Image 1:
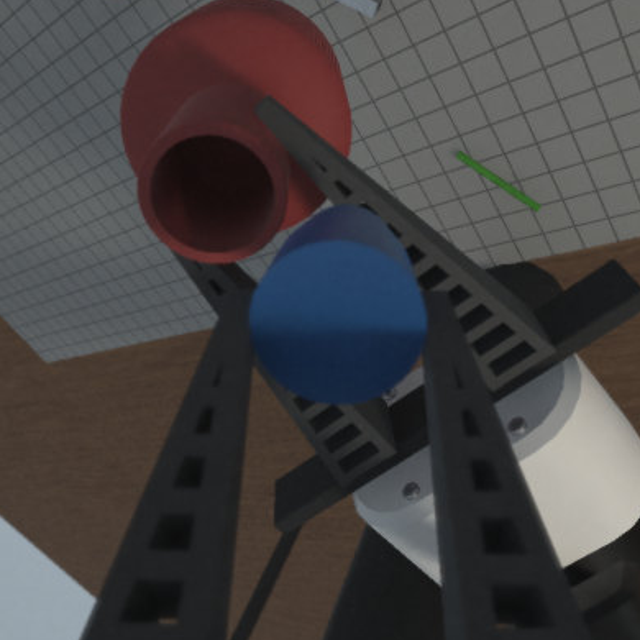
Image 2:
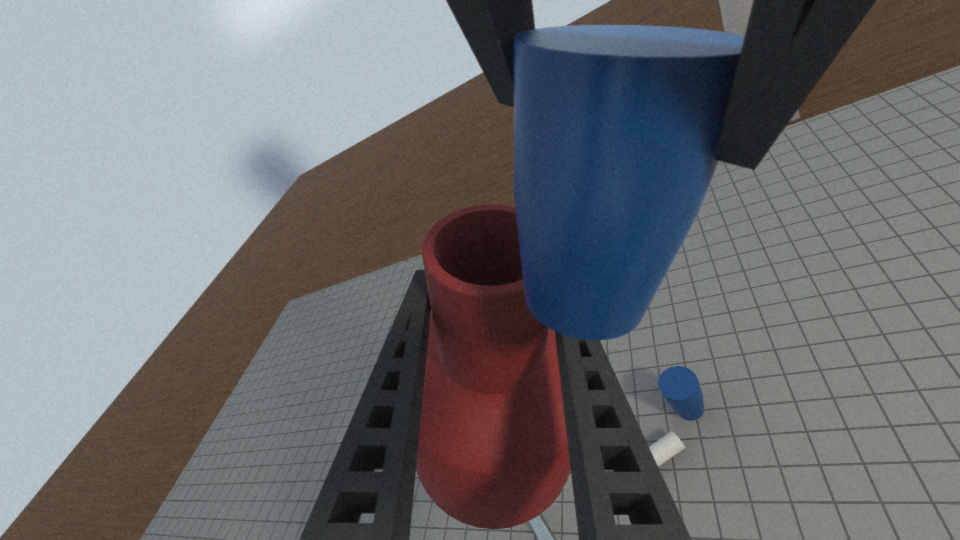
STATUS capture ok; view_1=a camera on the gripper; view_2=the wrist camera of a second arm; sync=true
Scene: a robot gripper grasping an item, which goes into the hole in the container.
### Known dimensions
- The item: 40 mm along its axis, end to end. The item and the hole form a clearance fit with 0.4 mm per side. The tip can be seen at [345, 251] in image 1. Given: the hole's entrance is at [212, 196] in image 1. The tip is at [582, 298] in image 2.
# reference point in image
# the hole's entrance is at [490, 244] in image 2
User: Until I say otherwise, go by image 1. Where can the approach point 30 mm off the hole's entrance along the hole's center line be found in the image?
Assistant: [190, 254]

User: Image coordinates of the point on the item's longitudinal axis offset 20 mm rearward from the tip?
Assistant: [342, 283]

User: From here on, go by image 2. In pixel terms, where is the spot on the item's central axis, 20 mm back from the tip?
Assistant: [602, 193]

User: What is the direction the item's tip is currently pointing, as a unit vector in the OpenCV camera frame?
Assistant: [0.01, 0.81, 0.59]

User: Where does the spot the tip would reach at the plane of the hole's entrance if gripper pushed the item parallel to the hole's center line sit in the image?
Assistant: [575, 330]

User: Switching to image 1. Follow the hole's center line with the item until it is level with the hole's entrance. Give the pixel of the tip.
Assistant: [343, 234]

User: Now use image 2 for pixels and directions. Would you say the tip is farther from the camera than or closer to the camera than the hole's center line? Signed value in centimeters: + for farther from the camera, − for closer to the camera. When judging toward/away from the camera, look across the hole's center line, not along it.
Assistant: -2.27

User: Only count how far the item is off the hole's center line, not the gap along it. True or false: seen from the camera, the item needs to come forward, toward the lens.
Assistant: False

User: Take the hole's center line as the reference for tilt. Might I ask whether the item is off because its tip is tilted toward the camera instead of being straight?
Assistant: Yes

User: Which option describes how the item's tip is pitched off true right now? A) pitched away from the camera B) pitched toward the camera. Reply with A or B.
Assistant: B

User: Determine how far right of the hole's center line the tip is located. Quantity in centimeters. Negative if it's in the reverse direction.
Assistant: 1.92

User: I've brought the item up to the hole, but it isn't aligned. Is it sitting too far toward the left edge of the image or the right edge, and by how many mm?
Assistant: The right edge, 19.2 mm

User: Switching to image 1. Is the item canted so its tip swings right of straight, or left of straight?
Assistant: Right

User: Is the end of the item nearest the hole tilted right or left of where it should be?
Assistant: right

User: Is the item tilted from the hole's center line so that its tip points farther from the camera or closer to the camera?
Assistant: Farther

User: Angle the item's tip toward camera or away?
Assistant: toward
